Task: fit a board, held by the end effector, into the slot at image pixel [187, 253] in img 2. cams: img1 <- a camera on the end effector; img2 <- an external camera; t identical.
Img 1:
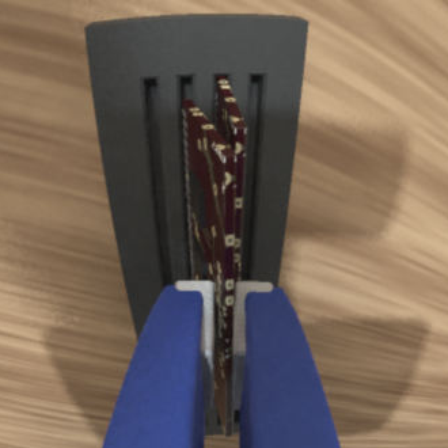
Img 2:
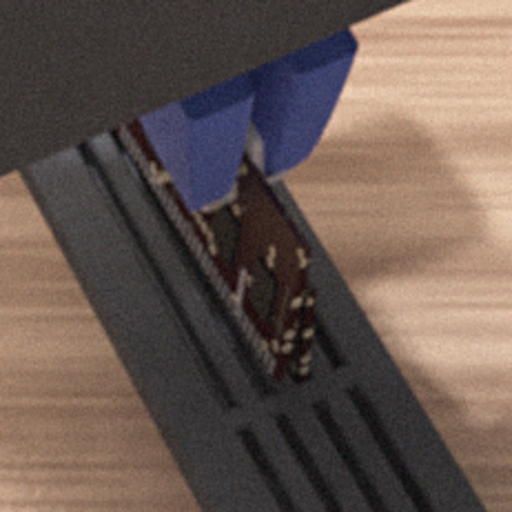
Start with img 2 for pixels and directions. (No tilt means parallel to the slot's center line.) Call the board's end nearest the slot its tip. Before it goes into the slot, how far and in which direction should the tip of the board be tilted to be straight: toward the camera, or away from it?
8° away from the camera

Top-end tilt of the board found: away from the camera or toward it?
The top end is tilted 8° away from the camera.

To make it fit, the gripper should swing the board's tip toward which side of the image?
Right

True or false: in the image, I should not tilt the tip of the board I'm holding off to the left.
True

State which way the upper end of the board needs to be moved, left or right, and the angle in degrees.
Left, 5 degrees

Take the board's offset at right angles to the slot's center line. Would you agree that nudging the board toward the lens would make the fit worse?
Yes

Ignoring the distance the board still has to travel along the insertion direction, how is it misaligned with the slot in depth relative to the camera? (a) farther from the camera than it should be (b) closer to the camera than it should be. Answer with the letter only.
b

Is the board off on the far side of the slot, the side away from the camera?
No

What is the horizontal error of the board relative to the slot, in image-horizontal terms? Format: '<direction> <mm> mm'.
right 1.6 mm
